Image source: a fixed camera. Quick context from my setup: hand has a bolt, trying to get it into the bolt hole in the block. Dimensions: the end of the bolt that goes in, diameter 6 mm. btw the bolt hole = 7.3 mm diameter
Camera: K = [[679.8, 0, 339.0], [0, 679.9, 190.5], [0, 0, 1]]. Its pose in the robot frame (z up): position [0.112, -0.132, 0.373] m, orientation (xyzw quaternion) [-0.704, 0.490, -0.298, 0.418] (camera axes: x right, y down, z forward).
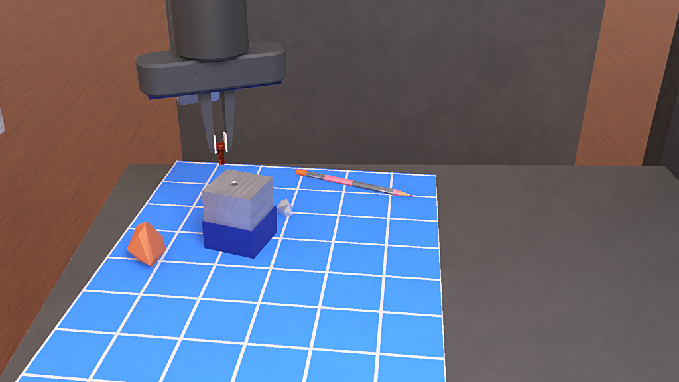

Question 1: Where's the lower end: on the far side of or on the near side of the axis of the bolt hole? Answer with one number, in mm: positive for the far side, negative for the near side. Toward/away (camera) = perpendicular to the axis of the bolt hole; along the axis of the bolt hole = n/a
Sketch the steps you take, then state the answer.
Lower end at x=221, y=164, bolt hole at x=234, y=183
Gap along the axis ≈ 20.3 mm
Pushed straight in, it lands at x=223, y=182
Its miss has a component of 1.6 px to the far side
Scale that way ≈ 0.47 px/mm
Offset = 1.6 / 0.47 = 3.4 mm
Answer: 3.4
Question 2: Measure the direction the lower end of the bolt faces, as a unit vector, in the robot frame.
[0.00, -0.01, -1.00]
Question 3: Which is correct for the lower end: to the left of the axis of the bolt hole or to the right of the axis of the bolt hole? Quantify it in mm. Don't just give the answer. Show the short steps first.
Lower end at x=221, y=164, bolt hole at x=234, y=183
Gap along the axis ≈ 20.3 mm
Pushed straight in, it lands at x=223, y=182
Its miss has a component of 11.0 px left
Scale that way ≈ 1.03 px/mm
Offset = 11.0 / 1.03 = 10.7 mm
Answer: Left, 10.7 mm
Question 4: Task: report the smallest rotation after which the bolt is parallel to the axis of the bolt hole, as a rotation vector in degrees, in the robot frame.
[0, 0, 0]
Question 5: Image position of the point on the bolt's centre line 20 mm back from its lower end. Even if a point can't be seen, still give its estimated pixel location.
x=220, y=145
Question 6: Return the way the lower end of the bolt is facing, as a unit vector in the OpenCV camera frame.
[0.00, 0.88, 0.47]
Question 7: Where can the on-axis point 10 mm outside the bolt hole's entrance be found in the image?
x=233, y=174
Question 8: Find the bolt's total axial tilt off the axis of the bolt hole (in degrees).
1 deg
